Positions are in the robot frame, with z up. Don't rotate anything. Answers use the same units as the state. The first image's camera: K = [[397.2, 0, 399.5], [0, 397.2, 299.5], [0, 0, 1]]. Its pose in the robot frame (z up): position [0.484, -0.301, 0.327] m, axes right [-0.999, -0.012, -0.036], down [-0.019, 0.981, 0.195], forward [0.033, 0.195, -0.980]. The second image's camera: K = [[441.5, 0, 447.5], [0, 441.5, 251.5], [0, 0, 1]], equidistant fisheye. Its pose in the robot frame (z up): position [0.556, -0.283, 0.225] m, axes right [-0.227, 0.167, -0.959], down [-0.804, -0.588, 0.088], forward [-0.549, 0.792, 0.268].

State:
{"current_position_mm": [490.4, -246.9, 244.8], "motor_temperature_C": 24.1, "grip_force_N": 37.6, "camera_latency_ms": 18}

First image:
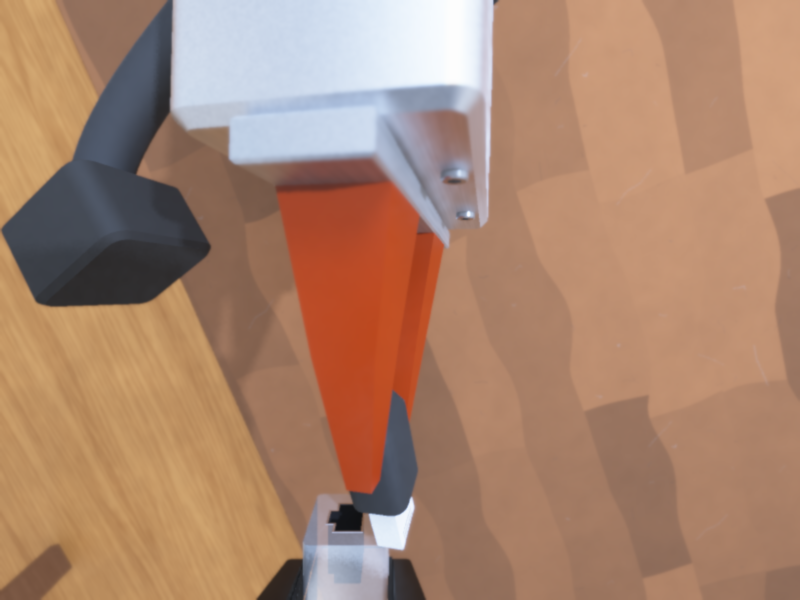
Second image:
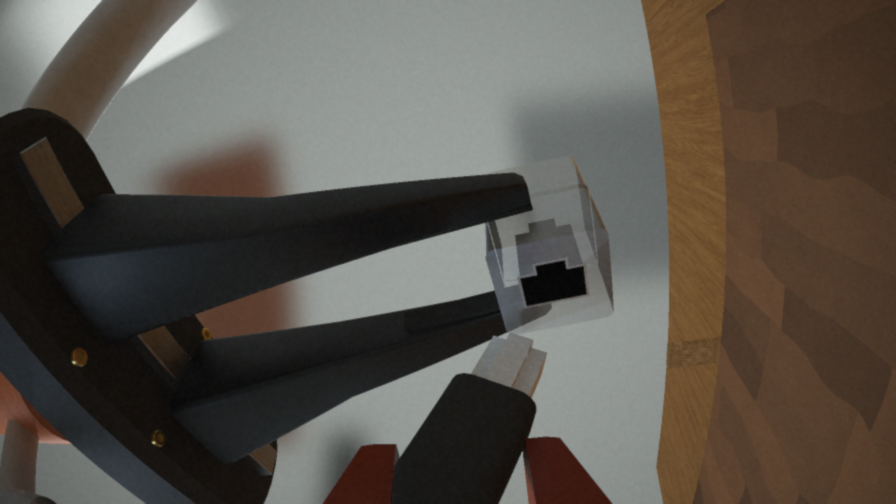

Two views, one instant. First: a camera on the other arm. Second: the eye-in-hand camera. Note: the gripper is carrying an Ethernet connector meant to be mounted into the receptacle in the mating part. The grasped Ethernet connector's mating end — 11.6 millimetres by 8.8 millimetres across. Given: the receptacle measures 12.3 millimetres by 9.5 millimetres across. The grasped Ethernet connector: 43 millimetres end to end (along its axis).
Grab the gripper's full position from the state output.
[490.4, -246.9, 244.8]

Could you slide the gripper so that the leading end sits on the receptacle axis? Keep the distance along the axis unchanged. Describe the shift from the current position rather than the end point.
[13.7, 1.0, -9.0]
